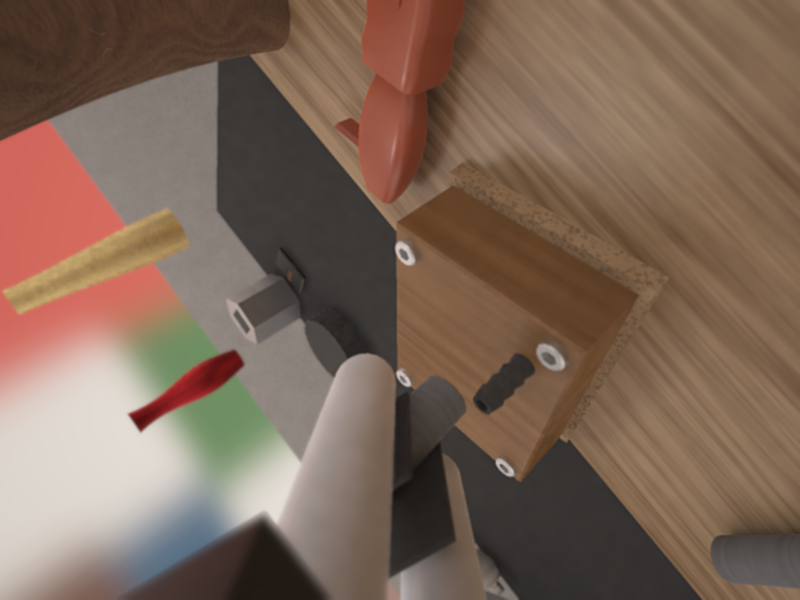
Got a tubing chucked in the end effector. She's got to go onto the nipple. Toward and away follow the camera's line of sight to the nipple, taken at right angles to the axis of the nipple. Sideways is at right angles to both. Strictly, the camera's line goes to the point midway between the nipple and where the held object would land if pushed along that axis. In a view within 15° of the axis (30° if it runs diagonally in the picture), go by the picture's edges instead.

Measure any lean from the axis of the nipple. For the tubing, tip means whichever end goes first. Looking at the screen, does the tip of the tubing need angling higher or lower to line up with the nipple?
Lower

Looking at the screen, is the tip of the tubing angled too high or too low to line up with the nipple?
Too high

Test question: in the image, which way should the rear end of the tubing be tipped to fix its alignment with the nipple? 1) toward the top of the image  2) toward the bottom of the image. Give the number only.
1

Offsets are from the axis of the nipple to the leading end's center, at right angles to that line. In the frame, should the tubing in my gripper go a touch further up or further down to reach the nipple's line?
down

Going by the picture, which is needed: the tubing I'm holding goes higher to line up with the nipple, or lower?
lower
